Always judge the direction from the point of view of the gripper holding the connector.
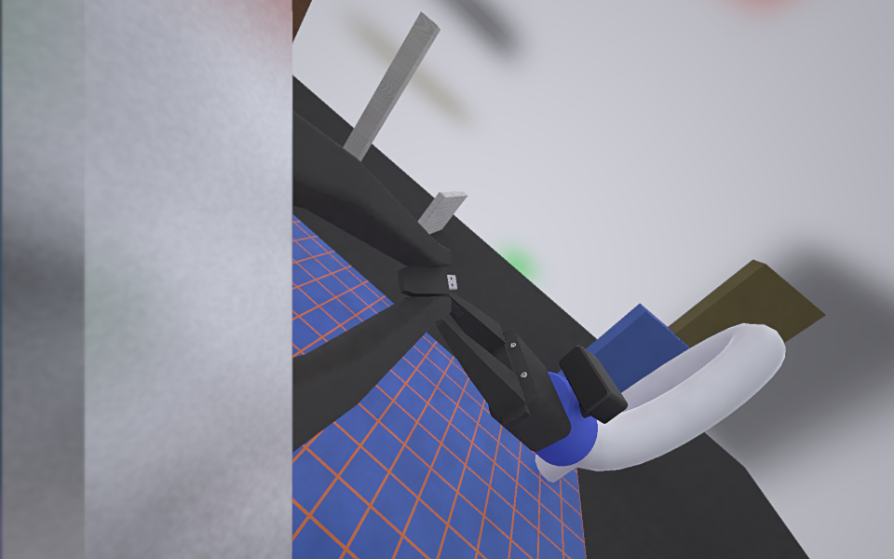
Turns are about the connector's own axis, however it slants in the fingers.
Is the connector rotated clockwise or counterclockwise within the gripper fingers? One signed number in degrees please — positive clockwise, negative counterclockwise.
-16.5
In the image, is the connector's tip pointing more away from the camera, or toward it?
Away
